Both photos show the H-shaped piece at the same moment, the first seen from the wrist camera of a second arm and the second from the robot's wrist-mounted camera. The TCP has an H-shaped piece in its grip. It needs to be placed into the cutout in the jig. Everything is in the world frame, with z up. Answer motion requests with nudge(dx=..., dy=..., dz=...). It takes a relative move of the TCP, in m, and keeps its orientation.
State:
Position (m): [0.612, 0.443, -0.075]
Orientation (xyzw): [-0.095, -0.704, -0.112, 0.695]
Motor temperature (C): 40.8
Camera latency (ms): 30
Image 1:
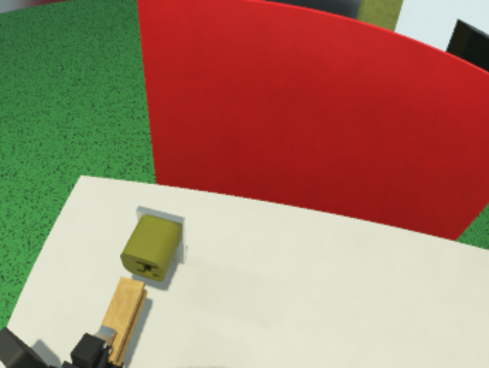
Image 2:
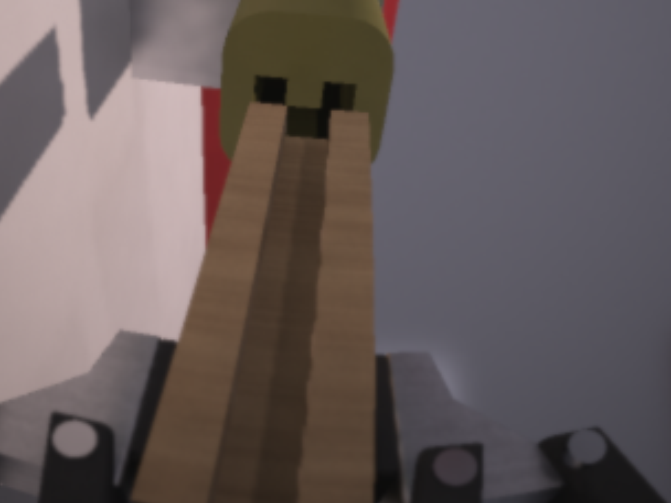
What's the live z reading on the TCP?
-0.075 m
